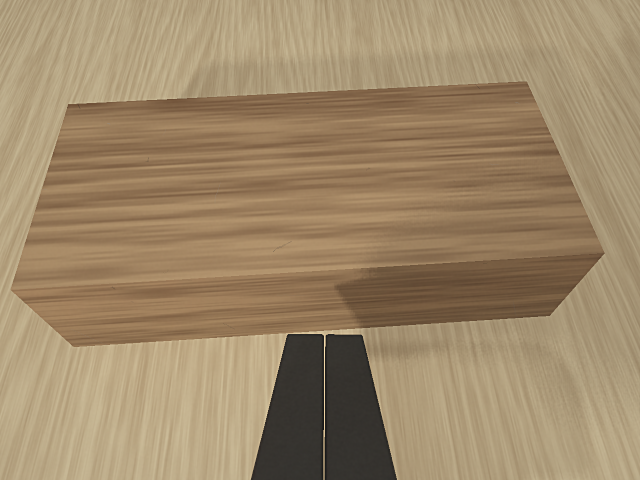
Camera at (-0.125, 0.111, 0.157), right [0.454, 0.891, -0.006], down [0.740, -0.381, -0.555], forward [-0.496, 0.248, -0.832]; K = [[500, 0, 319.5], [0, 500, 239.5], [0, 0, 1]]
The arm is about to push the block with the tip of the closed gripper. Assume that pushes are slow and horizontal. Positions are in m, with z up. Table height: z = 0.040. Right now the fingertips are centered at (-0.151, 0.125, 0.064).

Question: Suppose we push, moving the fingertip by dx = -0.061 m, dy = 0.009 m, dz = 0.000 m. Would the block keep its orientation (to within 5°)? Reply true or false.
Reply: false
